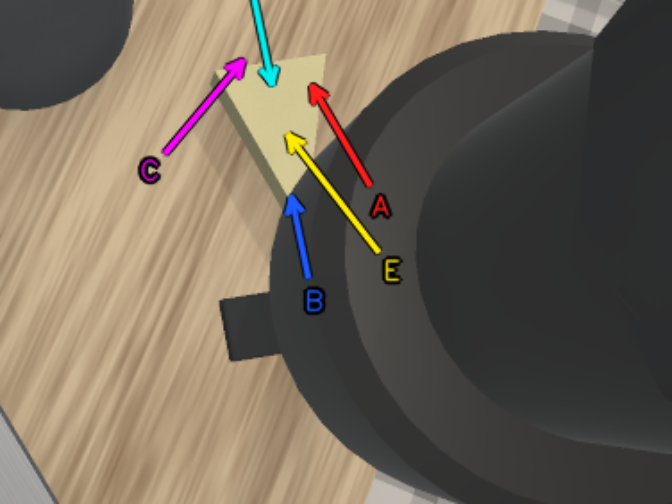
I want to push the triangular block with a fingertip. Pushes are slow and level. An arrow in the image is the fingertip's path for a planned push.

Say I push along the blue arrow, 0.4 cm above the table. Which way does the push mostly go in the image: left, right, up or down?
up

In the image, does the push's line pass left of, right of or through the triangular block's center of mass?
Through it

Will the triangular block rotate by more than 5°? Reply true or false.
false
